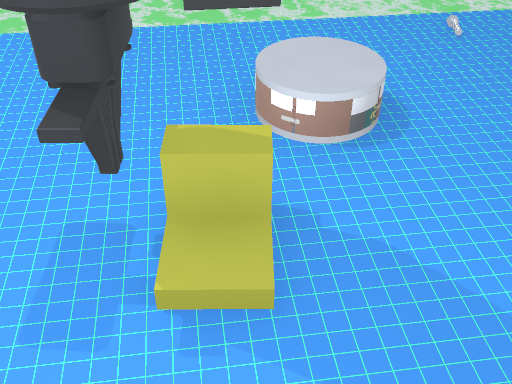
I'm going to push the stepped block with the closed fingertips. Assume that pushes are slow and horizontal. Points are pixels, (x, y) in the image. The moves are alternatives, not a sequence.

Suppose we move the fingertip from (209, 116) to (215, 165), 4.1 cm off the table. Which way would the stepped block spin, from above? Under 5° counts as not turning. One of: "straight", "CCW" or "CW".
straight

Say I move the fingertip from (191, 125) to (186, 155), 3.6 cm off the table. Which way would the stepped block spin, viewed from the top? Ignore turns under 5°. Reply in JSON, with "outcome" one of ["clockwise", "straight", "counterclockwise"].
{"outcome": "counterclockwise"}

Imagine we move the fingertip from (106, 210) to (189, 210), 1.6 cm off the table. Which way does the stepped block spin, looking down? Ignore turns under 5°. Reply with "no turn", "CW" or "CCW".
no turn

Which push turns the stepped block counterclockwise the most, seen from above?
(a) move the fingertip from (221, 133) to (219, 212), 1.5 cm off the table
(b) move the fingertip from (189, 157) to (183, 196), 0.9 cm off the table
(b)

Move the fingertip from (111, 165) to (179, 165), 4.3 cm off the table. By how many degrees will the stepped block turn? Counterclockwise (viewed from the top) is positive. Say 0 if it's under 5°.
0
